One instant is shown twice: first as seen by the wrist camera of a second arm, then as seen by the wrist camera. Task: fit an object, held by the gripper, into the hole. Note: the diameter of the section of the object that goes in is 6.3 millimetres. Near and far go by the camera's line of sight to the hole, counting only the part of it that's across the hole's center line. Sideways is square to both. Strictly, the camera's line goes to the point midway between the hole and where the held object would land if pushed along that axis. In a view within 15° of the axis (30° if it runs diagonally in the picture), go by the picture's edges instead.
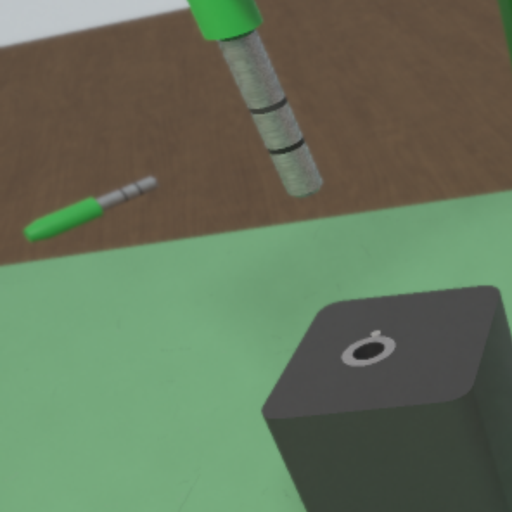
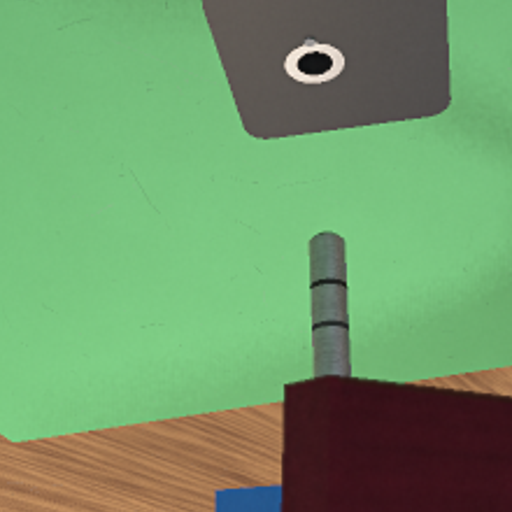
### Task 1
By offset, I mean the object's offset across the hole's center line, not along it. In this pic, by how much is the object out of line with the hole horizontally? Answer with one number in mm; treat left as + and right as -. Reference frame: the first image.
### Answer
+0.6 mm
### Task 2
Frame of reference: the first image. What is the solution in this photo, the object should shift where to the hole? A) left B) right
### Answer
B
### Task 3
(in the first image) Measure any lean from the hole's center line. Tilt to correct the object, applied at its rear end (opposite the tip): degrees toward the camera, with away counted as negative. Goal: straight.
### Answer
-2°
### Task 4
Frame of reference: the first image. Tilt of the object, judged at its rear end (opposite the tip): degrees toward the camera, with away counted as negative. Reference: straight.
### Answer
2°
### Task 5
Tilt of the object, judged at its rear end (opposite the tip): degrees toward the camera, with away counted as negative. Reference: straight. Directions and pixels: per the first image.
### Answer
2°
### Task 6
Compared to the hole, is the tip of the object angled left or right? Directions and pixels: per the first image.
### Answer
Right.
